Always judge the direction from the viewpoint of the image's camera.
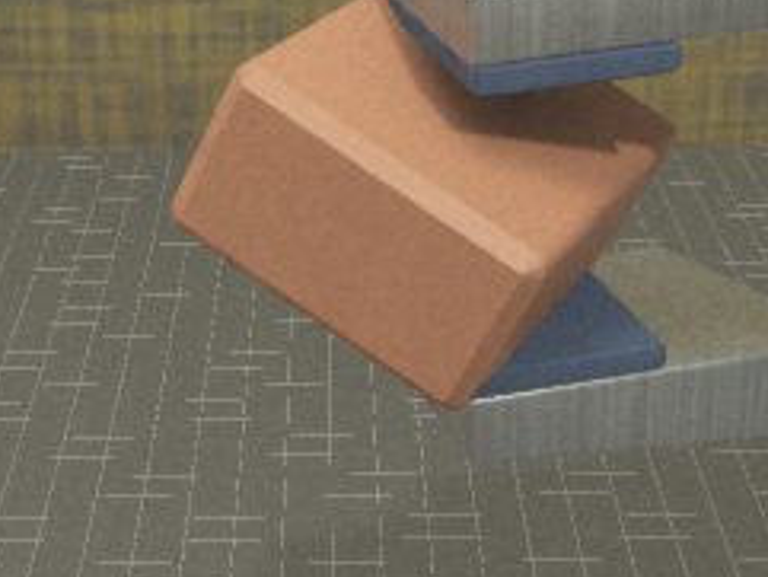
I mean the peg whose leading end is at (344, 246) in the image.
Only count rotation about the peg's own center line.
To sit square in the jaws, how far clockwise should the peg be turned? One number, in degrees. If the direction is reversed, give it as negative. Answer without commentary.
-27.8

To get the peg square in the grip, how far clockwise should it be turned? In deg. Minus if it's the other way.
-27.8
